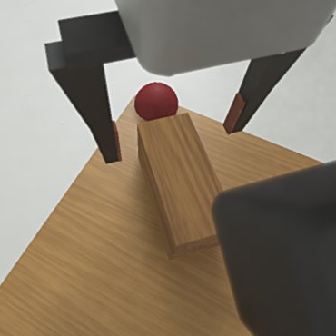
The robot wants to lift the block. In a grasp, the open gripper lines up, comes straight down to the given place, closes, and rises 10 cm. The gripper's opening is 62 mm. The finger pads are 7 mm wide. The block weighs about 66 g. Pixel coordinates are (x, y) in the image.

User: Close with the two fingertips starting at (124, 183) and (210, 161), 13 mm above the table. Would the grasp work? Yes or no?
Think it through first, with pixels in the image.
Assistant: Way in: clear.
The fingers overlap it by 31 mm from their tips.
Width at the pads: 32 mm
Once gripped, the pads press on it head-on.
Weight: about 66 g
Center of mass: (178, 185), 15 mm horizontally from the middle of where it's gripped
The pads can hold that.
Answer: Yes
